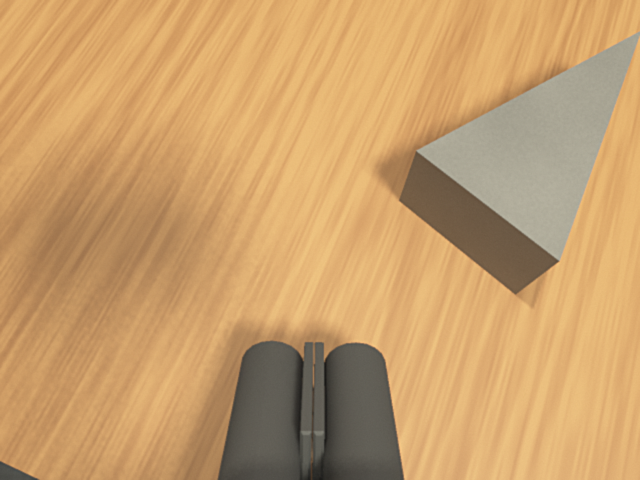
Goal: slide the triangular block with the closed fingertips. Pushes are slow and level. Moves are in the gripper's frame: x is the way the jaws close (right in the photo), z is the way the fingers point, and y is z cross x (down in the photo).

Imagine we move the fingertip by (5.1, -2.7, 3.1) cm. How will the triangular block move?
It slides, and turns counterclockwise by about 30° (seen from above).
